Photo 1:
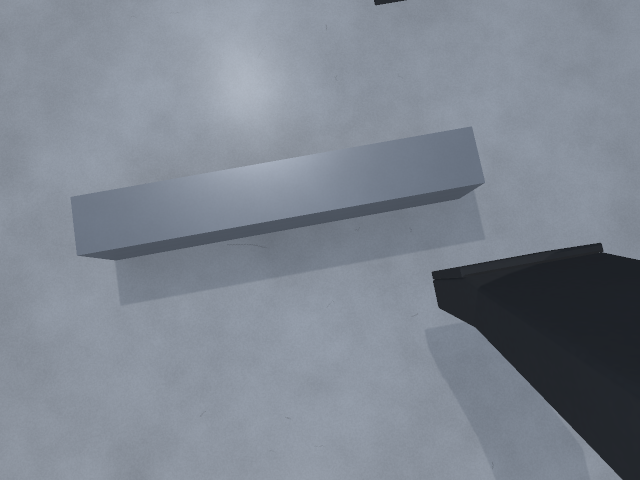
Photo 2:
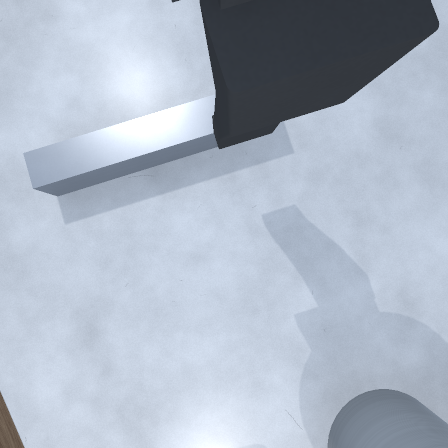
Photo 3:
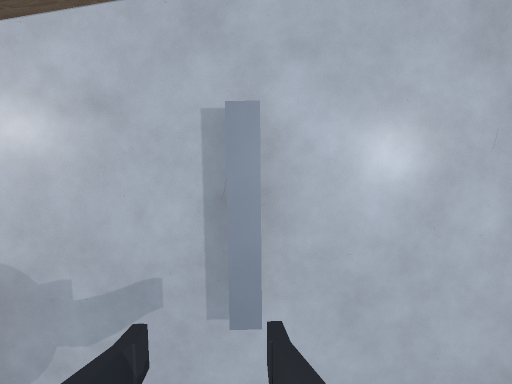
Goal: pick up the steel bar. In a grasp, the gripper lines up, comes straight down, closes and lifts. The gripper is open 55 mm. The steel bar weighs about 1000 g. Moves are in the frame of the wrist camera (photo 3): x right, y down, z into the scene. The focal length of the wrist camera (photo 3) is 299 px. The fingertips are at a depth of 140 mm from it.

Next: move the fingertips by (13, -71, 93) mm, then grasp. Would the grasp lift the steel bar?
Yes.
